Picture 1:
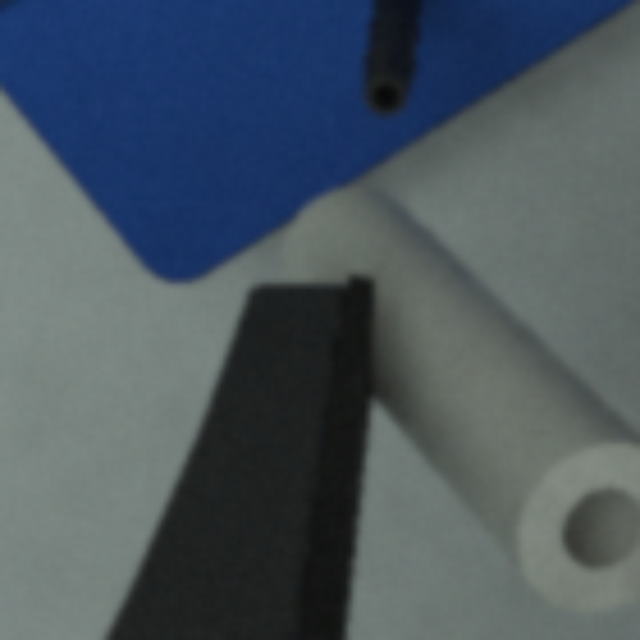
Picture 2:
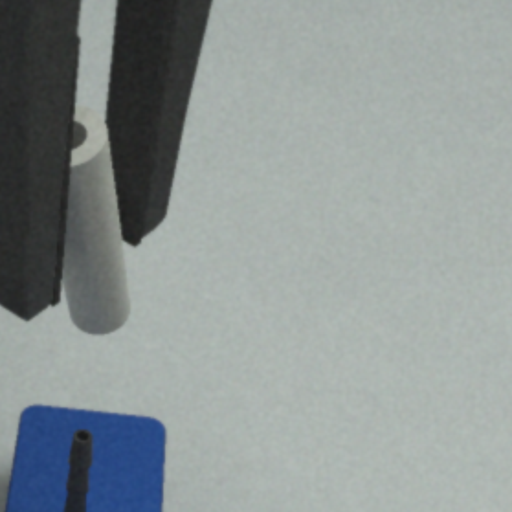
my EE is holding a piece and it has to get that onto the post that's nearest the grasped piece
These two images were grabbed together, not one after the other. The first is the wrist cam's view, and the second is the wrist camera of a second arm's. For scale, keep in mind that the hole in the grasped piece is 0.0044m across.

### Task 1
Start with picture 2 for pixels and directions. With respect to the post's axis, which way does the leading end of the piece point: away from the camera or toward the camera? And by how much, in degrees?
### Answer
Away, 20 deg
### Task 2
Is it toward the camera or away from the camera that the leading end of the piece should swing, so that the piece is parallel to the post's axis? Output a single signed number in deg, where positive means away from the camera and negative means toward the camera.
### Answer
-20
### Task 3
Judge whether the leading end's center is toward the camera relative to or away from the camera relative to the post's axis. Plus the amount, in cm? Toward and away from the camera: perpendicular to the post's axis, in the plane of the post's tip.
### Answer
Away, 0.09 cm
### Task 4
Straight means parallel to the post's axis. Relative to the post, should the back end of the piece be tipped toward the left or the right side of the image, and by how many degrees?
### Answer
Toward the right side, 8 degrees
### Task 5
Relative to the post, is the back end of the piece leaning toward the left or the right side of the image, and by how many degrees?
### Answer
Toward the left side, 8 degrees
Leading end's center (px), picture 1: (349, 255)
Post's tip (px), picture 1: (385, 96)
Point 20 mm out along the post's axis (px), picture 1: (371, 208)
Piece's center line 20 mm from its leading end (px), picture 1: (454, 368)
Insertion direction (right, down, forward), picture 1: [-0.01, -0.40, 0.92]
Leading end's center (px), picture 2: (100, 309)
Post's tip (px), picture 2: (82, 435)
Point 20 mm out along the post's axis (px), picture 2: (92, 347)
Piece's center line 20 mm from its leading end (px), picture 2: (87, 236)
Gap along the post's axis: 2.72 cm
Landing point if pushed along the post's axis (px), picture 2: (86, 432)
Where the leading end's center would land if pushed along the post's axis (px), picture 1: (371, 96)
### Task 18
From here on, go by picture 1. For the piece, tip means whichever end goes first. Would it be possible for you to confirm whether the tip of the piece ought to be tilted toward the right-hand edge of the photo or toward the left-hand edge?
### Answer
It ought to be tilted toward the right-hand edge.
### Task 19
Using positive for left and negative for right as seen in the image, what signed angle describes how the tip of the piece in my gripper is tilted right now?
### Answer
20°
